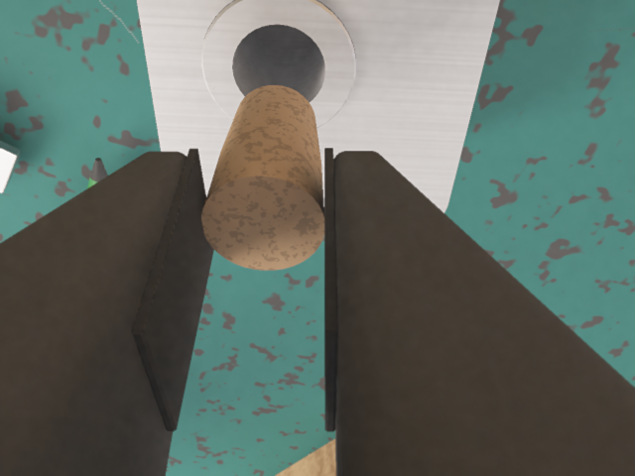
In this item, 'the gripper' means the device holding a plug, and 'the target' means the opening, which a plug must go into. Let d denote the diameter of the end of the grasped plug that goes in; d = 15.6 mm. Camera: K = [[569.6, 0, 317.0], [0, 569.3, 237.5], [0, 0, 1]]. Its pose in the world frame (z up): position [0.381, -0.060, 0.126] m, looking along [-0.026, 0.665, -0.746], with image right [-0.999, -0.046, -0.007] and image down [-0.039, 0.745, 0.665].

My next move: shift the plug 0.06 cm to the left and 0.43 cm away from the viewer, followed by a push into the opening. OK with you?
No. That move goes the wrong way. Shift the plug 0.06 cm to the left and 0.43 cm toward the viewer. Then push it straight in.
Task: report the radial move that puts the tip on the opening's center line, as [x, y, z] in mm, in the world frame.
[0.1, -4.4, 0.0]
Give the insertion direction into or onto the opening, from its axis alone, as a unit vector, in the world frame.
[0.00, 0.00, -1.00]
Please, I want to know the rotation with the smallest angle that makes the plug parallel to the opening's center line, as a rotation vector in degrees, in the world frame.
[0, 0, 0]
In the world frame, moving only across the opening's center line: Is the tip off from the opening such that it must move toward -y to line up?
Yes
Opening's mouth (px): (278, 70)
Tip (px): (276, 121)
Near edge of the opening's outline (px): (284, 25)
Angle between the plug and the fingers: 0°
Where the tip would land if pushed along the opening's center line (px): (279, 93)
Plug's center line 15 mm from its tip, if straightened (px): (269, 173)
